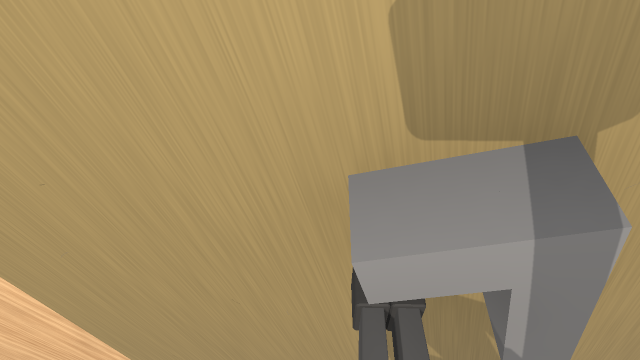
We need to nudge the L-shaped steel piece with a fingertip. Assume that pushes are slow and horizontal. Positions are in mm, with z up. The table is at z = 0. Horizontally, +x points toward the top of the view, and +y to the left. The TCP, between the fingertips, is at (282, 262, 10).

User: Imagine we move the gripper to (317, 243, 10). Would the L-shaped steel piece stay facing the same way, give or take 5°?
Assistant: No

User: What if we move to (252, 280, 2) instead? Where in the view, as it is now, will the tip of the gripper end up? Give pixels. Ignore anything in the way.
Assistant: (326, 293)
